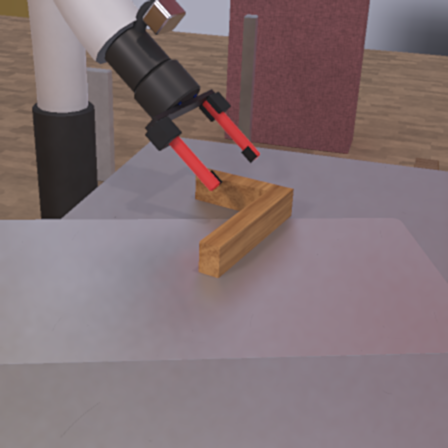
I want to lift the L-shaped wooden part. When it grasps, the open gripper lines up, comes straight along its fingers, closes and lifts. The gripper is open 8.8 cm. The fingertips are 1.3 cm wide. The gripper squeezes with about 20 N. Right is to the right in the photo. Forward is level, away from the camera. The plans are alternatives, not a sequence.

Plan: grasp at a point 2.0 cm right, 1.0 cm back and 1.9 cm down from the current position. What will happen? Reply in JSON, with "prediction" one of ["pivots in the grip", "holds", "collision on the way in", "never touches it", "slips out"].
{"prediction": "holds"}

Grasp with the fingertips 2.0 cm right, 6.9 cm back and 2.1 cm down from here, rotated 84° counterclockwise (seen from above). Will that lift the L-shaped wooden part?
Yes

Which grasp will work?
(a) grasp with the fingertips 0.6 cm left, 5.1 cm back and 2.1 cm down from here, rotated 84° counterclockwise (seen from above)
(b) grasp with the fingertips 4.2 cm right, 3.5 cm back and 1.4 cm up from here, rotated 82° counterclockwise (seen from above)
(a)
